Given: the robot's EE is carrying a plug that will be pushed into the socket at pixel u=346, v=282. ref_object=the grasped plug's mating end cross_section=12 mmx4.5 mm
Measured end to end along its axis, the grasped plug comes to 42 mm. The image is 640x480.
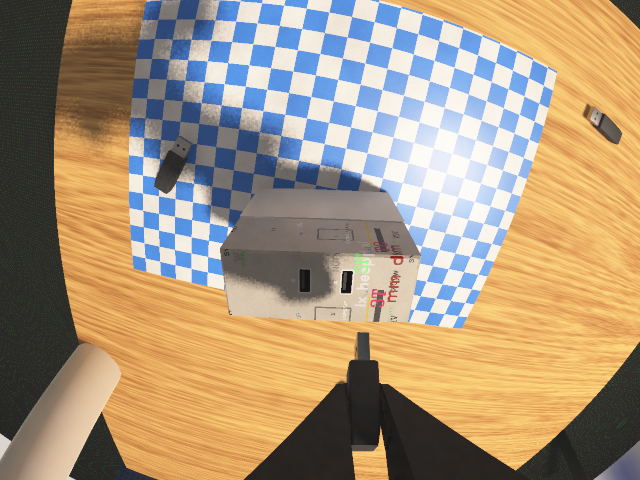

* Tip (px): [361, 339]
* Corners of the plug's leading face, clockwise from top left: [357, 331], [369, 331], [365, 347], [354, 346]
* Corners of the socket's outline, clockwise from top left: [342, 270], [353, 271], [351, 293], [340, 293]
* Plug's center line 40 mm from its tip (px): [362, 441]
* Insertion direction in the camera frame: [0.03, -0.44, 0.90]
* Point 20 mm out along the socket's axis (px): [348, 309]
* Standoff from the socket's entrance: 31.6 mm
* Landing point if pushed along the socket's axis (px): [356, 293]

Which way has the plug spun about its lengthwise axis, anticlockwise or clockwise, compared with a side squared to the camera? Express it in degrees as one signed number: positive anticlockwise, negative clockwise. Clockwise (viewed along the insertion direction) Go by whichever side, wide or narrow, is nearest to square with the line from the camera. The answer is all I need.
-7

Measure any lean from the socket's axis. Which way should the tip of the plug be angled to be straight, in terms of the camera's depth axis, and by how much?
Away from the camera, 17°

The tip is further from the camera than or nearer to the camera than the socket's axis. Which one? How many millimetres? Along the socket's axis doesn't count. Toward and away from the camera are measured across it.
Further, 6.7 mm

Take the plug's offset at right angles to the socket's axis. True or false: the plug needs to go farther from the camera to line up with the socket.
False

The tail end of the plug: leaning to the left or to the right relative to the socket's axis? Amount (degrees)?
Left, 4°

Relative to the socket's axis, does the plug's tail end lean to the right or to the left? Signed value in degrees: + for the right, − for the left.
-4
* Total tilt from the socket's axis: 18°
